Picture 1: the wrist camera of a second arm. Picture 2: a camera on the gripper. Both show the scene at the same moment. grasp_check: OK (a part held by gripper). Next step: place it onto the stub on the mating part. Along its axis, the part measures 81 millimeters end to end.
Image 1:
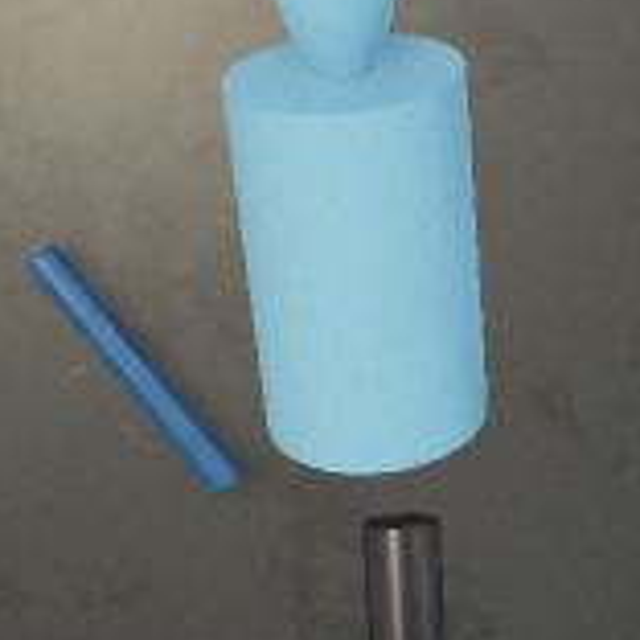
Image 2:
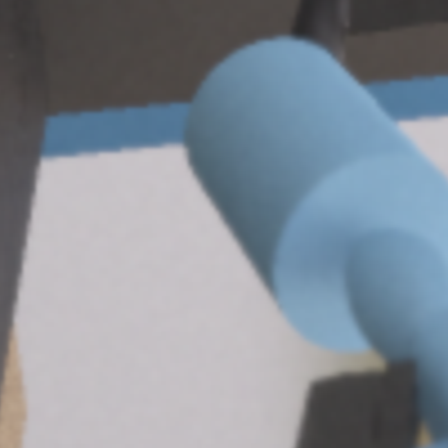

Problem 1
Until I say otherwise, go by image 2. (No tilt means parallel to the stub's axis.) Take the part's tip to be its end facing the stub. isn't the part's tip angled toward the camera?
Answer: no
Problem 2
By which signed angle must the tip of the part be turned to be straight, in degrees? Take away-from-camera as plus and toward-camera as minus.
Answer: -8°
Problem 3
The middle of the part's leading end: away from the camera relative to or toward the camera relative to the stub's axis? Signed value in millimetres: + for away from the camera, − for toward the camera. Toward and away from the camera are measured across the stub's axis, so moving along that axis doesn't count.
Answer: +2
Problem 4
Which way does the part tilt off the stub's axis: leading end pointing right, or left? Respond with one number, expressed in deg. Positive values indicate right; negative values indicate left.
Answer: -23
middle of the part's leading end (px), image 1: [377, 415]
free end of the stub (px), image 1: [400, 521]
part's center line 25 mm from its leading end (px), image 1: [343, 66]
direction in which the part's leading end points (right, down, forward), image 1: [0.07, 0.89, 0.45]
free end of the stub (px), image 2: [309, 71]
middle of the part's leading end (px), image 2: [269, 122]
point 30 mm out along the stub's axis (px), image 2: [267, 246]
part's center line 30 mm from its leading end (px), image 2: [399, 287]
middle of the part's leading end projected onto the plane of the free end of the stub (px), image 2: [279, 88]
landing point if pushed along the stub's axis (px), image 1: [382, 514]
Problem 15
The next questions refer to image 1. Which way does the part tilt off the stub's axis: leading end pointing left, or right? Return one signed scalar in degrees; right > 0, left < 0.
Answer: +2
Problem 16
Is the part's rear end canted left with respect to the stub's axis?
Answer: yes
